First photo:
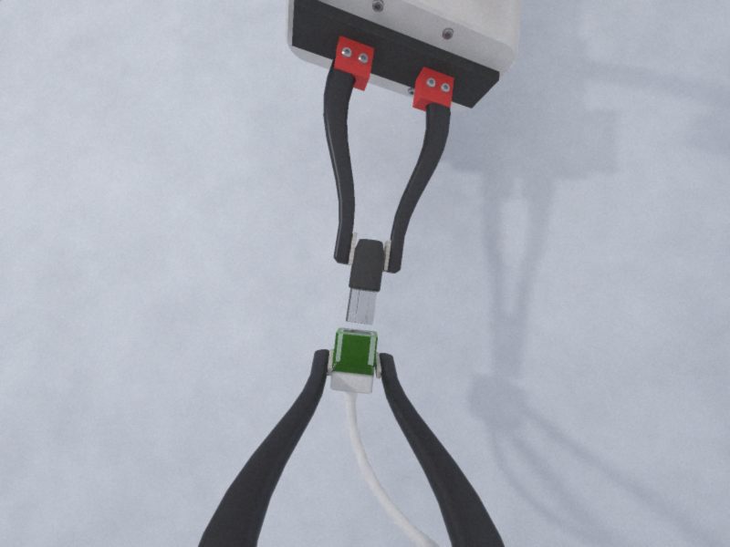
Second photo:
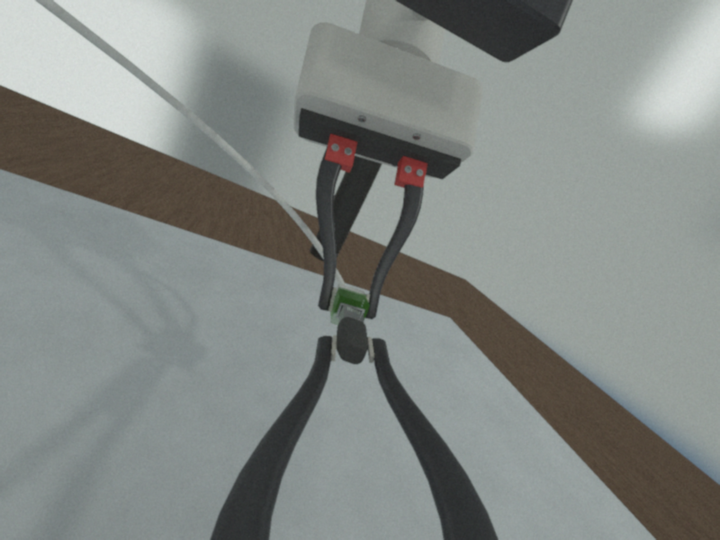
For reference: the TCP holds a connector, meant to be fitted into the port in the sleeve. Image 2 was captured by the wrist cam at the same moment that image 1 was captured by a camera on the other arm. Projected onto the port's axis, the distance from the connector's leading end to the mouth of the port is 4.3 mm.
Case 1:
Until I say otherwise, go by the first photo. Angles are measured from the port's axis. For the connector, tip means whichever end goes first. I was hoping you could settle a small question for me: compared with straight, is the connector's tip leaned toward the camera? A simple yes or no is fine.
Yes

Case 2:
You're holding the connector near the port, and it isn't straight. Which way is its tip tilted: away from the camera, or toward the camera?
toward

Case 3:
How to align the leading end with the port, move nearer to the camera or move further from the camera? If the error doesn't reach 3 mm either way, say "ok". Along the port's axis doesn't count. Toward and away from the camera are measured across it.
ok

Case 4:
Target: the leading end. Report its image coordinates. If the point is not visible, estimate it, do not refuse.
[359, 323]

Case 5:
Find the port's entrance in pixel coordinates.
[357, 332]

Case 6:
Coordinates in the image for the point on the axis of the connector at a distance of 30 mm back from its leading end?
[368, 257]

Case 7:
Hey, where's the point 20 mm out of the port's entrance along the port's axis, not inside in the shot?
[362, 287]

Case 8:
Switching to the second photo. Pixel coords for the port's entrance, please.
[350, 313]

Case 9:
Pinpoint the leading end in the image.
[351, 313]

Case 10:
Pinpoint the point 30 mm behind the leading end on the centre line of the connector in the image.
[352, 345]

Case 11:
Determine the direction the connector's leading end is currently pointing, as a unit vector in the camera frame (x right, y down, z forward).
[-0.04, -0.35, 0.94]

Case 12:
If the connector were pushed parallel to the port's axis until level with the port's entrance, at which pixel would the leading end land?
[350, 310]

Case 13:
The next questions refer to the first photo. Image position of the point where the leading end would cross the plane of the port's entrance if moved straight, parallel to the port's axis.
[358, 332]
